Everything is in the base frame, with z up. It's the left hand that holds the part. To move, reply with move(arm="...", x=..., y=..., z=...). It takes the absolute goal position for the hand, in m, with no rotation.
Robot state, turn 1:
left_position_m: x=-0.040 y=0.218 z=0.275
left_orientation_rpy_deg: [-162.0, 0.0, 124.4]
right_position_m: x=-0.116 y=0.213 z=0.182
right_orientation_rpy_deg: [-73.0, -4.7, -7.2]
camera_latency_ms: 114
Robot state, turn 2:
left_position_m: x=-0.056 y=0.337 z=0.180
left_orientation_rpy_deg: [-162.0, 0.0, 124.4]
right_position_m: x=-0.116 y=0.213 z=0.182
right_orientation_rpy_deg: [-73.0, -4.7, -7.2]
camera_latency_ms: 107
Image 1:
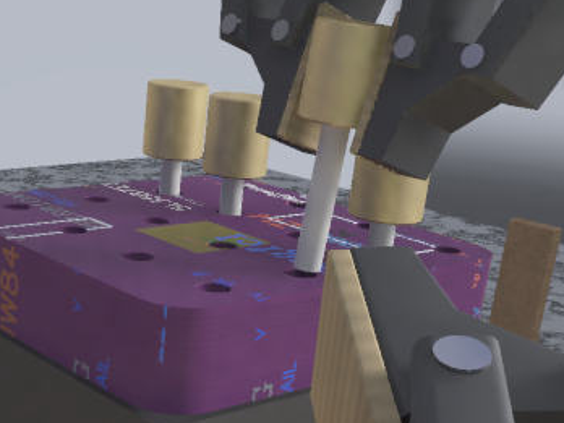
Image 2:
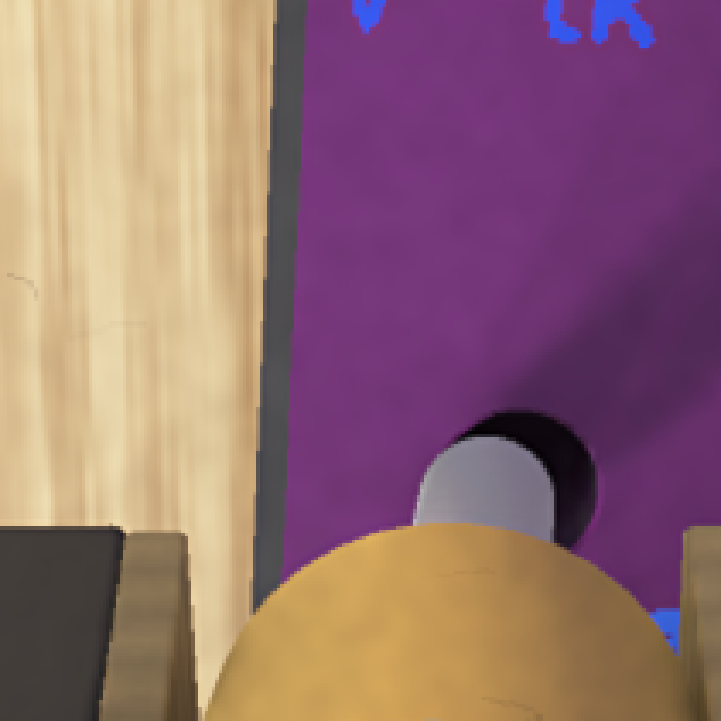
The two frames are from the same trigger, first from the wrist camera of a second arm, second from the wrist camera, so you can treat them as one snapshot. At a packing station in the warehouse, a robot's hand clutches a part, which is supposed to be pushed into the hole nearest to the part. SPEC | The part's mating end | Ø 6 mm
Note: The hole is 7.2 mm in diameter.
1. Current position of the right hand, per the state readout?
x=-0.116 y=0.213 z=0.182

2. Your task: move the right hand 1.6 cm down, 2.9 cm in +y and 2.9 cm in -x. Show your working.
Now at x=-0.116 y=0.213 z=0.182
Move by x=-0.029 y=0.029 z=-0.016
x: -0.116 - 0.029 = -0.145
y: 0.213 + 0.029 = 0.242
z: 0.182 - 0.016 = 0.166
Answer: move(arm="right", x=-0.145, y=0.242, z=0.166)
